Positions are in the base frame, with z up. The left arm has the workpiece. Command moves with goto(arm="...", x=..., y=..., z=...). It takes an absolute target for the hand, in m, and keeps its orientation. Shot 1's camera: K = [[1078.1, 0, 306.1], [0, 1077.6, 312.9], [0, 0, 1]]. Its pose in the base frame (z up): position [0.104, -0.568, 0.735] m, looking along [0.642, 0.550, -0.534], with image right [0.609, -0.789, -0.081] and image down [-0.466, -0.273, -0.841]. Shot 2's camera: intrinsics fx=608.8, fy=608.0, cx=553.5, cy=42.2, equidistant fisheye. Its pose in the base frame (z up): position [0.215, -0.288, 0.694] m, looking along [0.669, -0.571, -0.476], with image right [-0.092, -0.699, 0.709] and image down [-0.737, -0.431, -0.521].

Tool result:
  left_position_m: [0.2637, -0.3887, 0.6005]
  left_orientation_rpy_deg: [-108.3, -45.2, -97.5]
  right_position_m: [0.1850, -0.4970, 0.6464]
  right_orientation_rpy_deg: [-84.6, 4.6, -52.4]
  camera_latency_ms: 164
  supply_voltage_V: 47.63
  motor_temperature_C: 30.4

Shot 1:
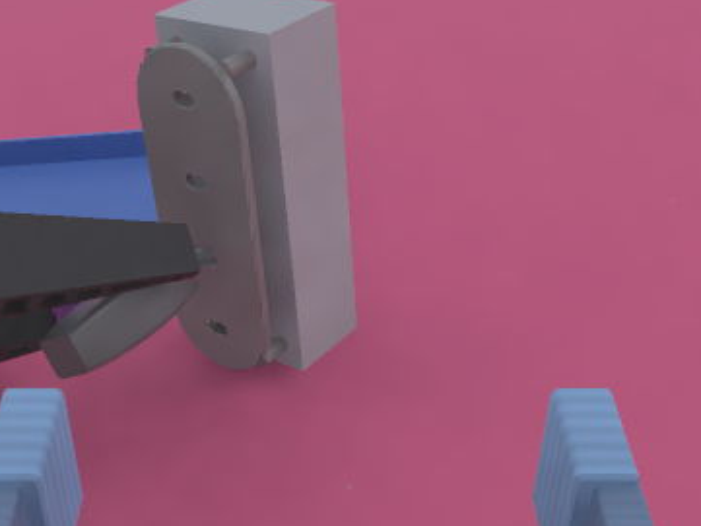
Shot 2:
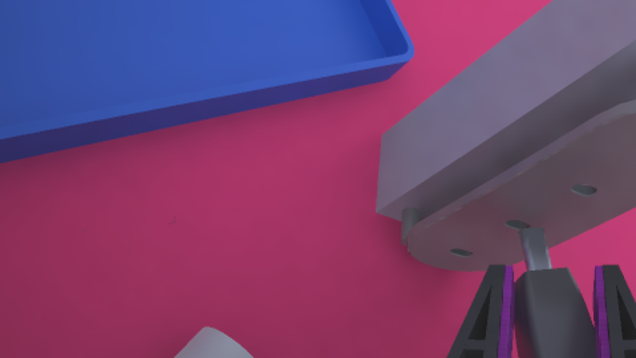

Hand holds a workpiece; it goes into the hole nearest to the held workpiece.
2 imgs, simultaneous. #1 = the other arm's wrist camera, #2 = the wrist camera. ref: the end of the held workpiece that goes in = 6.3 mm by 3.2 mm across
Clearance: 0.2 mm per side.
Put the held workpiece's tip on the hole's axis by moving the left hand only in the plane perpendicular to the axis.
goto(arm="left", x=0.2637, y=-0.3871, z=0.5976)
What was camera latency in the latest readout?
164 ms
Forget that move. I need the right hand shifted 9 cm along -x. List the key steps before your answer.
Now at [0.1850, -0.4970, 0.6464]
Move by [-0.0900, 0.0000, 0.0000]
x: 0.1850 - 0.0900 = 0.0950
y: -0.4970 + 0.0000 = -0.4970
z: 0.6464 + 0.0000 = 0.6464
Final answer: goto(arm="right", x=0.0950, y=-0.4970, z=0.6464)
